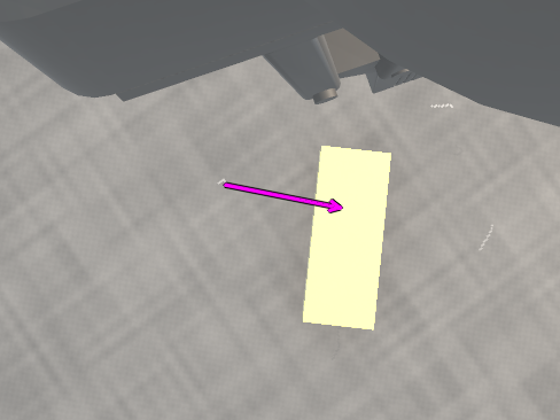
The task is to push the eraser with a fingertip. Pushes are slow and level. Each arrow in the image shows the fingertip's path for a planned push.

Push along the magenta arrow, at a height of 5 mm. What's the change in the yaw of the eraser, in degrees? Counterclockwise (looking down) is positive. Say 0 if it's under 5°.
-30
